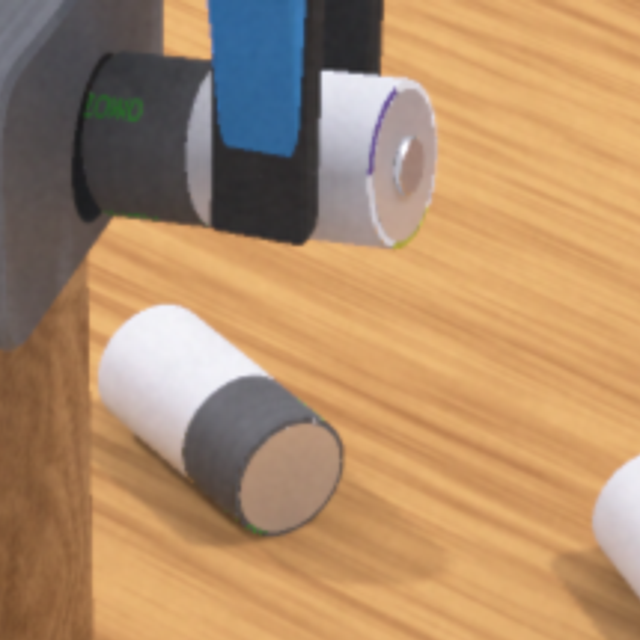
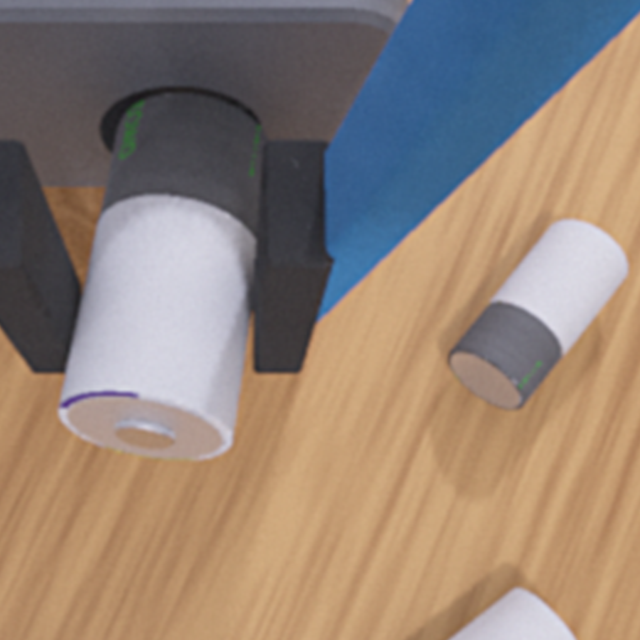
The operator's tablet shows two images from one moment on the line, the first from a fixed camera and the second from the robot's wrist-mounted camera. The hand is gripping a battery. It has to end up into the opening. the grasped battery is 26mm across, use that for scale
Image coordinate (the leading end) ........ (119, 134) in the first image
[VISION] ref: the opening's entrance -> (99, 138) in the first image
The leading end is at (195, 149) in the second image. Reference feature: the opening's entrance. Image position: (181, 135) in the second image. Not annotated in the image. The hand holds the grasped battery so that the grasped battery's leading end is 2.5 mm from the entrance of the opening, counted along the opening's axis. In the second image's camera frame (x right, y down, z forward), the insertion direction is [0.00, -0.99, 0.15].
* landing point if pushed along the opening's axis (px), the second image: (195, 135)
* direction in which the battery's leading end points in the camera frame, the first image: [-0.92, -0.18, 0.34]

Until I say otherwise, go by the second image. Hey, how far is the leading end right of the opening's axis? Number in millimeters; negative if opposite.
2.4

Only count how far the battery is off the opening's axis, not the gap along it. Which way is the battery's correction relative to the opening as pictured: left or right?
Left
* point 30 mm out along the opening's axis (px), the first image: (280, 170)

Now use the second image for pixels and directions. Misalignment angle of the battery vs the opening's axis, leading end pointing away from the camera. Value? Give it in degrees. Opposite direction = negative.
8

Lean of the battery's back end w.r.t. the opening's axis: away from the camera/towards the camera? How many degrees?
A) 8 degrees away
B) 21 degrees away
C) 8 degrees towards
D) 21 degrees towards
C
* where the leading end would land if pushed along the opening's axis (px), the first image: (104, 131)
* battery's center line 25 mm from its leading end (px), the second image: (171, 282)

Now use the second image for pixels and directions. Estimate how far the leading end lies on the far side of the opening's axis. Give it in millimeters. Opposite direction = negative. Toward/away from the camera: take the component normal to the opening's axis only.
-0.2
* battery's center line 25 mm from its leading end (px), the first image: (260, 149)

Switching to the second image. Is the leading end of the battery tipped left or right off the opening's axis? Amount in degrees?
8 degrees right

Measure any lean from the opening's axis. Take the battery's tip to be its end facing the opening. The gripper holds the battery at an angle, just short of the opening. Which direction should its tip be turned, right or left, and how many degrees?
Left, 8 degrees

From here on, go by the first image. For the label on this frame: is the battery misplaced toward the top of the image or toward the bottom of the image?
Top
